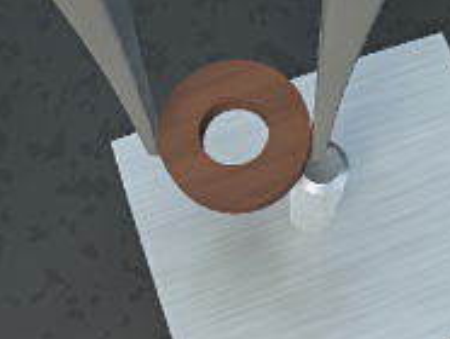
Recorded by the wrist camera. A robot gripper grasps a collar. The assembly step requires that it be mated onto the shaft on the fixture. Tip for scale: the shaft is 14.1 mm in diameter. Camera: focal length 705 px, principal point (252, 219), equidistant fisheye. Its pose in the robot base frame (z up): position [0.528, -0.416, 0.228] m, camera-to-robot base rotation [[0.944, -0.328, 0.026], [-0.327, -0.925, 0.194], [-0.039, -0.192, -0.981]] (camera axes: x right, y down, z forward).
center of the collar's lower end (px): (236, 141)
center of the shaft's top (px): (321, 164)
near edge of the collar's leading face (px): (236, 214)
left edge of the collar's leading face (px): (164, 143)
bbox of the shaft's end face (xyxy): [300, 144, 342, 184]
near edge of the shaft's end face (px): (321, 184)
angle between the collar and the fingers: 13°
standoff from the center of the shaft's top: 6.9 mm
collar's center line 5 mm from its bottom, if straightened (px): (235, 134)
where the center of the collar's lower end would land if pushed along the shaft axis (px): (238, 149)

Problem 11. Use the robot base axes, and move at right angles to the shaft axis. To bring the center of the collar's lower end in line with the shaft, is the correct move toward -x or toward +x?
+x

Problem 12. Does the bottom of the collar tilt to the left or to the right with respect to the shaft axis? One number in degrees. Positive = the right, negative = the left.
2

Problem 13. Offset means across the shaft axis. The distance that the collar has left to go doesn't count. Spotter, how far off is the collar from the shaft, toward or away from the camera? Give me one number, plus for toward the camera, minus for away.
-3.9 mm

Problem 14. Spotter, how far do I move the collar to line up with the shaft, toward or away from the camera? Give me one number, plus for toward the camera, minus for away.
+3.9 mm

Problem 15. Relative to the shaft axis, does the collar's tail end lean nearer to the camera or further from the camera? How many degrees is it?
1° nearer

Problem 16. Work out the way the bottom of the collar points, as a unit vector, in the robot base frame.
[0.03, 0.00, -1.00]

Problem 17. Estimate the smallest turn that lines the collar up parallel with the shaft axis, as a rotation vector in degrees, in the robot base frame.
[0, 2, 0]

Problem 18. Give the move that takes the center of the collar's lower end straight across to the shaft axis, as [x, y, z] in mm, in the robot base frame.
[17.7, -10.3, 0.0]
